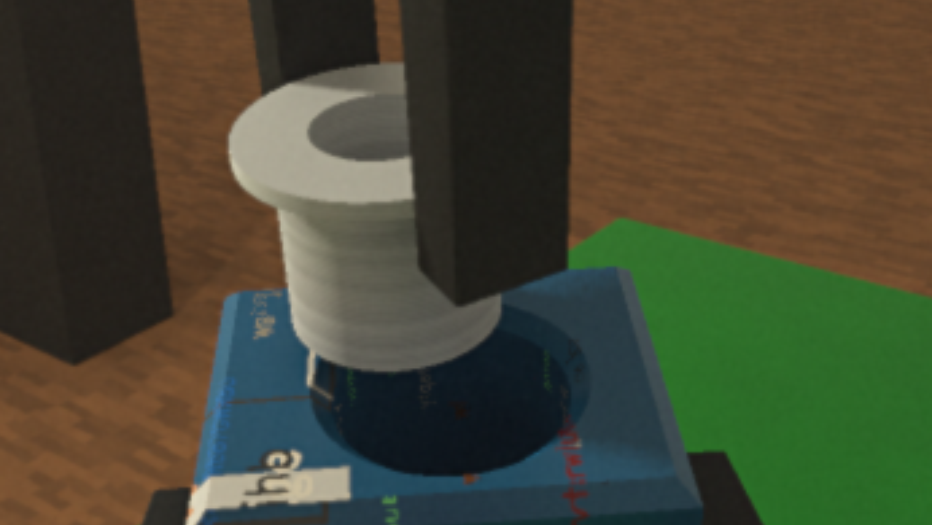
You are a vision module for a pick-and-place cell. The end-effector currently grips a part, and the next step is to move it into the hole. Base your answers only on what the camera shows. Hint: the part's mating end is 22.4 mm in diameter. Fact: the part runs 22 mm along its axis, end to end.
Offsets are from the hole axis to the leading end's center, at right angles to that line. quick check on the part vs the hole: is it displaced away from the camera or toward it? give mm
away from the camera, 9 mm
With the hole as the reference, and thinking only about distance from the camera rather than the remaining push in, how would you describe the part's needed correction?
Closer to the camera
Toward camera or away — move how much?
9 mm toward the camera.
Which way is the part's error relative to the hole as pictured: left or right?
Left
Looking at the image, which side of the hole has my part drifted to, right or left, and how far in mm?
Left, 5 mm
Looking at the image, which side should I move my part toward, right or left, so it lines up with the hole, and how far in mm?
Right, 5 mm
